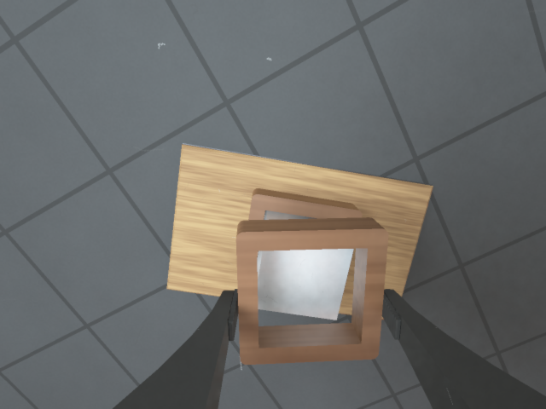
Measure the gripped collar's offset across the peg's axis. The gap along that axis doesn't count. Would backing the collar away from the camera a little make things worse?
No
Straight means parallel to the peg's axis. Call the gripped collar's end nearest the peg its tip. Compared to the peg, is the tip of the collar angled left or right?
Left.
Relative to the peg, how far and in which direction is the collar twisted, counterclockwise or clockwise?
It's twisted 9.9° counterclockwise.
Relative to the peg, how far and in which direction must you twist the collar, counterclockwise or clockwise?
Twist it 9.9° clockwise.
